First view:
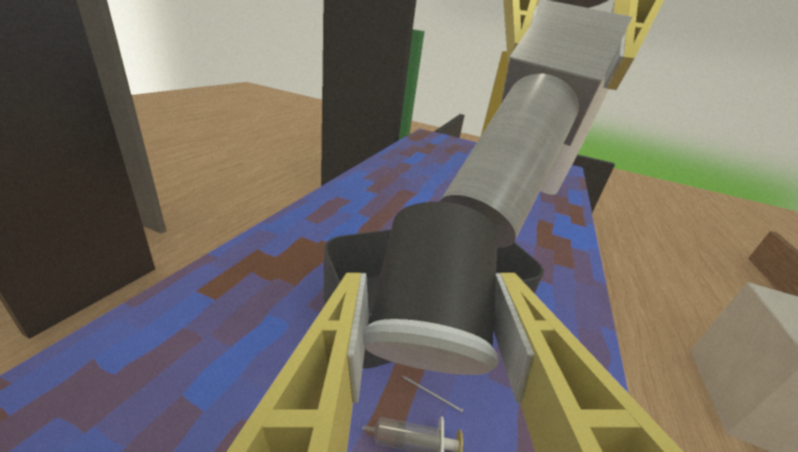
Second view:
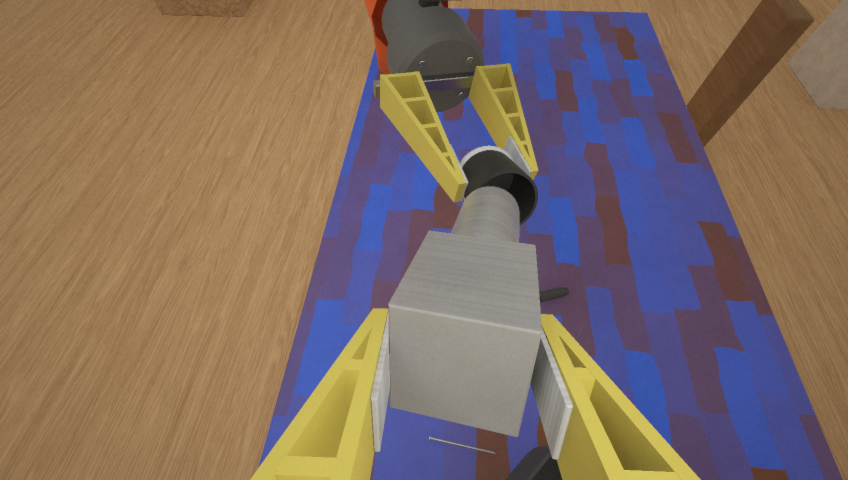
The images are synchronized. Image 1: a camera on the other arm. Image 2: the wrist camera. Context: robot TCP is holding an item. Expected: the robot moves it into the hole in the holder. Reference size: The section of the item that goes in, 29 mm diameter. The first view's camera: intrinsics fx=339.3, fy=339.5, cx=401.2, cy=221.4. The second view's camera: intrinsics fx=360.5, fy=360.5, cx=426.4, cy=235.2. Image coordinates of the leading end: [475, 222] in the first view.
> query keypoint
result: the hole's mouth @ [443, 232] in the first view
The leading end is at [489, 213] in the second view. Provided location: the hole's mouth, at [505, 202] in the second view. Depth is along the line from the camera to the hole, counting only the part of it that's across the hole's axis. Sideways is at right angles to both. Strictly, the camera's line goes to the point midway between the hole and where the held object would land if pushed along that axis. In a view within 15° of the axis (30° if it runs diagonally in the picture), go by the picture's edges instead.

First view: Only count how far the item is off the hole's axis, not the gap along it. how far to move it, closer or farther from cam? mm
closer, 3.0 mm
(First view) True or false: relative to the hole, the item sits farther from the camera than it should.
True
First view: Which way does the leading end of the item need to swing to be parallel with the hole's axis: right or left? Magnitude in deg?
right, 20.9°
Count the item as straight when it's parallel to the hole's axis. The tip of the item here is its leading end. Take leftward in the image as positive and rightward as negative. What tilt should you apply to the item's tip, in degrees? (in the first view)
-20.9°
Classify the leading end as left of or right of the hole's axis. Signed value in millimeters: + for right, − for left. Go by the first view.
+10.2
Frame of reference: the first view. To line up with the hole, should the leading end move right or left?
left
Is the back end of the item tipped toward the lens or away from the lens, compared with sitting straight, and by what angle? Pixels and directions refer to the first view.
Toward the lens, 3.2°
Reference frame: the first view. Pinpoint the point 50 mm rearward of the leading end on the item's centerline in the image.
[529, 127]
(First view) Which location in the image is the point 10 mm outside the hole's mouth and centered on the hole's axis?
[447, 208]
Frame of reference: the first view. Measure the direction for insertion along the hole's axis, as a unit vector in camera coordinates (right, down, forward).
[-0.18, 0.84, -0.51]
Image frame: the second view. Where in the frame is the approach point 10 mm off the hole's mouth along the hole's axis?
[512, 210]
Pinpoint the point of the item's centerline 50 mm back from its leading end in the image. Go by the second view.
[479, 261]
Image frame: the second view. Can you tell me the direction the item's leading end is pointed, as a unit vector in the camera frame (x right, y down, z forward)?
[0.23, -0.42, 0.88]
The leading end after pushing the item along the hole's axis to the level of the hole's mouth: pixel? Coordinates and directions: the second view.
[486, 208]
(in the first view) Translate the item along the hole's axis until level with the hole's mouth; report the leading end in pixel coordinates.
[473, 240]
